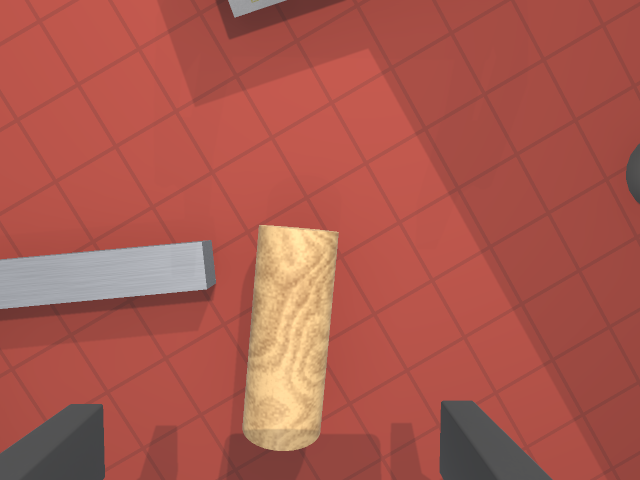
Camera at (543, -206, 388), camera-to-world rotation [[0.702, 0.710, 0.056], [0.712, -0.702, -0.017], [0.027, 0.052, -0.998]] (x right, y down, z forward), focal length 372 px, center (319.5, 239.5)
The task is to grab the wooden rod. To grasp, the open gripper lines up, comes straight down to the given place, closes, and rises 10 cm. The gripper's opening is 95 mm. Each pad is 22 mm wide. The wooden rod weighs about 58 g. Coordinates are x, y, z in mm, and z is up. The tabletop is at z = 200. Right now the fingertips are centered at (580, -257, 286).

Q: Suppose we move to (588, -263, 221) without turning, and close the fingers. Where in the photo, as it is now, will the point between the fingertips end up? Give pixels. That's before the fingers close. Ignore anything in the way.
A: (290, 376)

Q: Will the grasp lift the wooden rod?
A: Yes.
